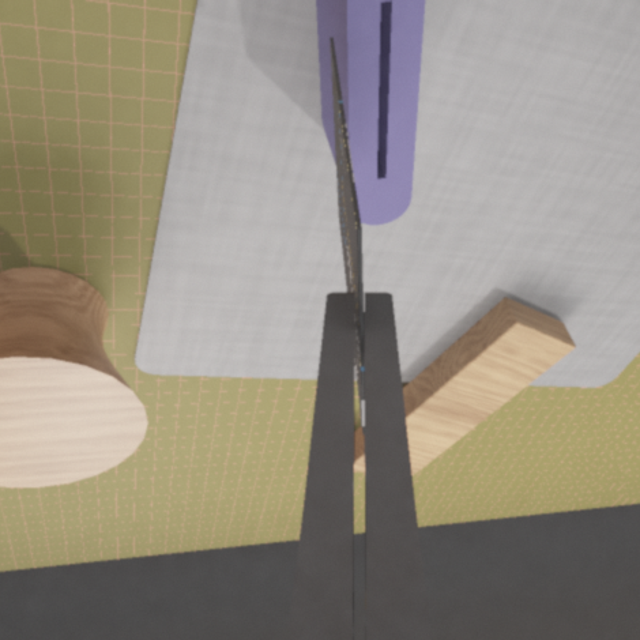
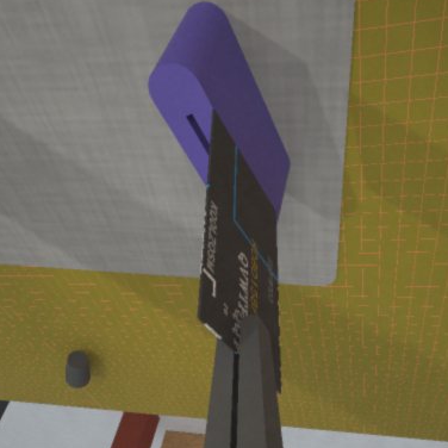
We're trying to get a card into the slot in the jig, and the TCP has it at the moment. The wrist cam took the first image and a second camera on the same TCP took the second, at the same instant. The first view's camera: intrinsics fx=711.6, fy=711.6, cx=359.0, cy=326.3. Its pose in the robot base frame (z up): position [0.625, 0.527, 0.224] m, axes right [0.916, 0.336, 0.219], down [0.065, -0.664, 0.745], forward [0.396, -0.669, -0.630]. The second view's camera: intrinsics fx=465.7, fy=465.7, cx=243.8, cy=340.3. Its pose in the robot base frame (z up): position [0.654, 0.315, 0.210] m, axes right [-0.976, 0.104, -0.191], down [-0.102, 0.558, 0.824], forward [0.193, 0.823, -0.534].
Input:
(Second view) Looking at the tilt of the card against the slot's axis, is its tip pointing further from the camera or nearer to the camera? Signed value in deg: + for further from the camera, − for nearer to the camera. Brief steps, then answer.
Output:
Tip at [247, 166]
50 mm back along its center line: [246, 267]
If it were straight, that would be at [219, 259]
The difference has a component of 0.6 px further from the camera
At about 1.98 px/mm, that's 0.6 / 1.98 = 0.3 mm
Its back end leans asin(0.3 / 50) = 0° that way
Answer: 0

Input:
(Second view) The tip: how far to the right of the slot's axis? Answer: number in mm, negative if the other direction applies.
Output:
8.3

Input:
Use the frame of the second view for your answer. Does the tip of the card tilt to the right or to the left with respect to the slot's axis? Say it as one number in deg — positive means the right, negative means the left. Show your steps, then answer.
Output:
Tip at [247, 166]
50 mm back along its center line: [246, 267]
If it were straight, that would be at [219, 259]
The difference has a component of 28.1 px to the right
At about 2.98 px/mm, that's 28.1 / 2.98 = 9.4 mm
Its back end leans asin(9.4 / 50) = 11° that way, so its tip points to the left
Answer: -11

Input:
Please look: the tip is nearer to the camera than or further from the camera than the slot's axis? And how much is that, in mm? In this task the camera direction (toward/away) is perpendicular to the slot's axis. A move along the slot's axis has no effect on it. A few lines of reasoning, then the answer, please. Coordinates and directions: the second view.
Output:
The second view: tip at [247, 166], slot at [223, 174]
The first view: tip at [336, 134], slot at [383, 99]
Let g be the gap along the axis, d the offset away from the second view's camera, and s the offset to the right in the second view
s ≈ 8.3 mm
In the second view it looks -6.4 mm out along the axis: 0.64 g + 0.77 d - 0.02 s = -6.4
In the first view it looks 2.7 mm out along the axis: 0.57 g - 0.36 d - 0.74 s = 2.7
Solving: g = 6.8 mm, d = -13.8 mm
Answer: 13.8 mm nearer
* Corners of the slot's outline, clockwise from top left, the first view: [380, 2], [392, 0], [386, 178], [376, 179]
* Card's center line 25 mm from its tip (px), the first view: [341, 180]
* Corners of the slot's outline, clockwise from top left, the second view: [185, 116], [192, 113], [254, 223], [248, 224]
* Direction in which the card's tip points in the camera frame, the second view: [0.01, -0.87, 0.49]
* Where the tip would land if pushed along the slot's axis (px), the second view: [251, 155]
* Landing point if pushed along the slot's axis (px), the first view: [331, 120]

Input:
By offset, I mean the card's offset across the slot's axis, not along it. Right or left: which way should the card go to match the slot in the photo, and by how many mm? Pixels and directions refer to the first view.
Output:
Right, 16.1 mm
